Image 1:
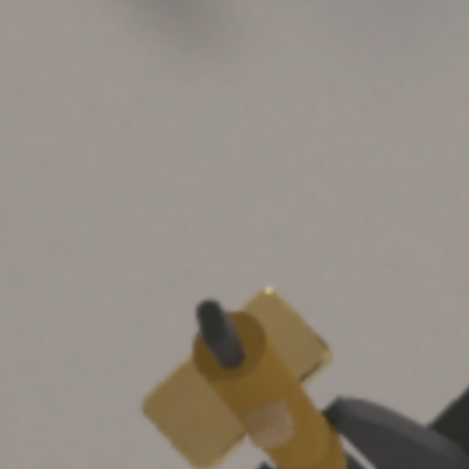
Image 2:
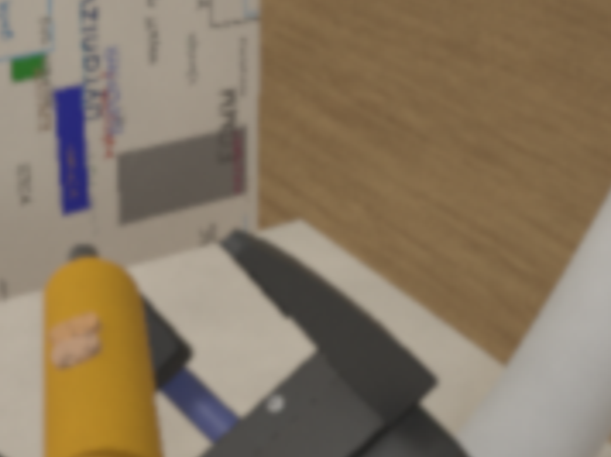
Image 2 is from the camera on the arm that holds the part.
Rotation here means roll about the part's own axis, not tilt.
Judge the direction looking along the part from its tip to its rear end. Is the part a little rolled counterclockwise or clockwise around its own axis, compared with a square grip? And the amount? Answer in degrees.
clockwise, 20 deg
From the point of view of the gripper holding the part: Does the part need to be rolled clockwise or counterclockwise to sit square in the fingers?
clockwise
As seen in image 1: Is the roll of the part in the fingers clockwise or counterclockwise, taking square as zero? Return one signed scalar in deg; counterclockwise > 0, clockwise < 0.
-20
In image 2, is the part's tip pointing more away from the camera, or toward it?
away
